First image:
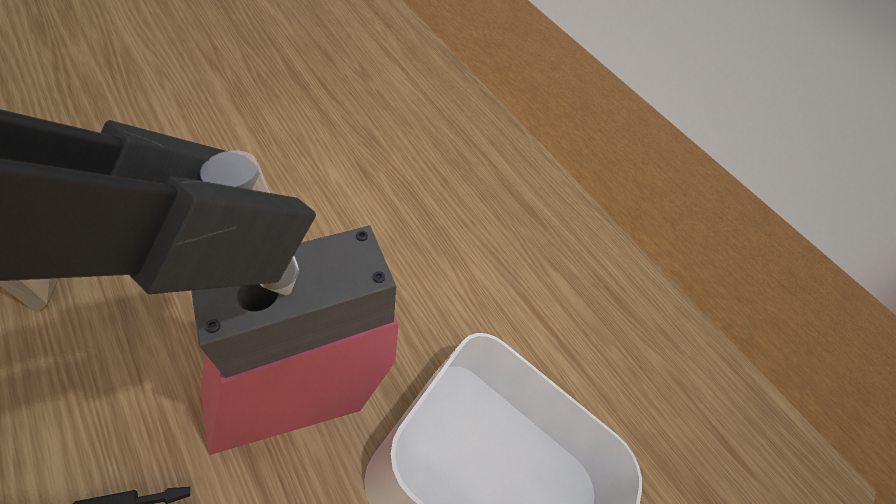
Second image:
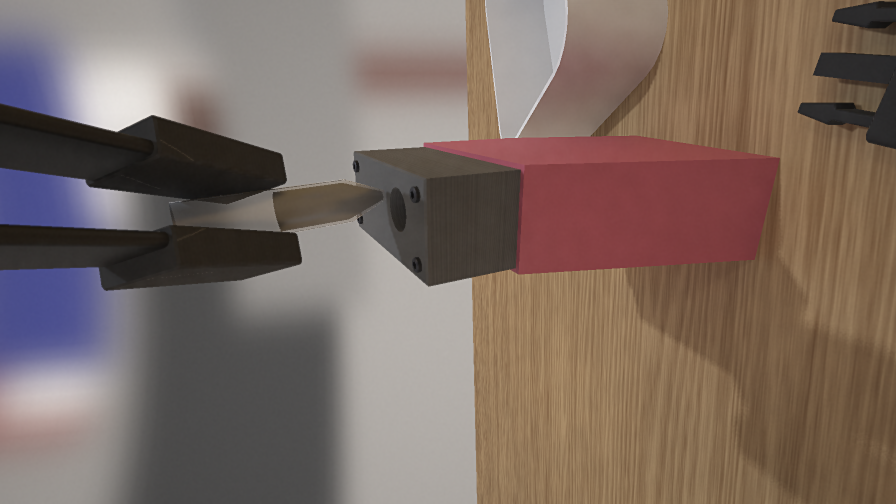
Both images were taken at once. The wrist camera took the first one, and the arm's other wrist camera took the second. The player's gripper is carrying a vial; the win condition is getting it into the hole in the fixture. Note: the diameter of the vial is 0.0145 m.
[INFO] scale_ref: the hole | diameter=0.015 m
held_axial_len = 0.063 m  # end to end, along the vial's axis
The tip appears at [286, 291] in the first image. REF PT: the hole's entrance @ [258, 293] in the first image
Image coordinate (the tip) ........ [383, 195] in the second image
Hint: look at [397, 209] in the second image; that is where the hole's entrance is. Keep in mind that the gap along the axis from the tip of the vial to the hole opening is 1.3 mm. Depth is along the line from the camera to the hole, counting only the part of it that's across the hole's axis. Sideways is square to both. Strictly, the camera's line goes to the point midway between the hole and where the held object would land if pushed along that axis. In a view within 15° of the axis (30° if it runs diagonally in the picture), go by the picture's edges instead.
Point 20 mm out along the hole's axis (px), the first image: [245, 264]
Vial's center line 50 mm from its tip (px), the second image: [226, 220]

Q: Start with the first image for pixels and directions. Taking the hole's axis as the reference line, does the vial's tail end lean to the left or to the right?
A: Left

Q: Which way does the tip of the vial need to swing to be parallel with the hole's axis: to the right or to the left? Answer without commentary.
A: Left
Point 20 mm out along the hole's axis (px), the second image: [337, 217]
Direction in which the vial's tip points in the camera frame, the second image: [0.86, -0.21, 0.47]
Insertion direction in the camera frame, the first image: [-0.13, 0.58, 0.80]

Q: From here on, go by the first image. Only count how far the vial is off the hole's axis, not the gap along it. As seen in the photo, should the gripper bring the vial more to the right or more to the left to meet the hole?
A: It should bring it more to the left.
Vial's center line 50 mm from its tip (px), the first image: [245, 202]
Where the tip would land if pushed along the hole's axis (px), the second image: [387, 194]
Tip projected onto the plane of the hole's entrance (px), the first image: [287, 292]
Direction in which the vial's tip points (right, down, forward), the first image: [-0.06, 0.59, 0.81]

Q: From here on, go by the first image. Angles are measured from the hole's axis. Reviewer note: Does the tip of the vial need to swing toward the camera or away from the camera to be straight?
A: The tip needs to swing 2.3° away from the camera.

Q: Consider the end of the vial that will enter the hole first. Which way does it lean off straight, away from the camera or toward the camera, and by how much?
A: Toward the camera, 2.3°

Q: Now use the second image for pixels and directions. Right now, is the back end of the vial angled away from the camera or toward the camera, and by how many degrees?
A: Toward the camera, 3.0 degrees

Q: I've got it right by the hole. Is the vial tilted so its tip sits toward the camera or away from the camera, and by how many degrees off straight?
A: Tip away from the camera, 3.0°
